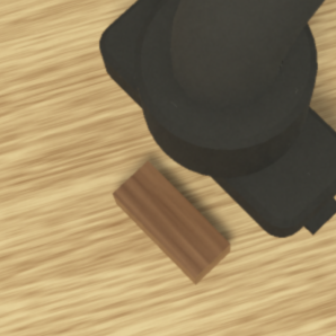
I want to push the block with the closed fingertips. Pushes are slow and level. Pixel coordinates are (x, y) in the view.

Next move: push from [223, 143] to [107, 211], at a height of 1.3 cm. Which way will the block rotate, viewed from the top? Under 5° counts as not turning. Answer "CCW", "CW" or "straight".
CCW
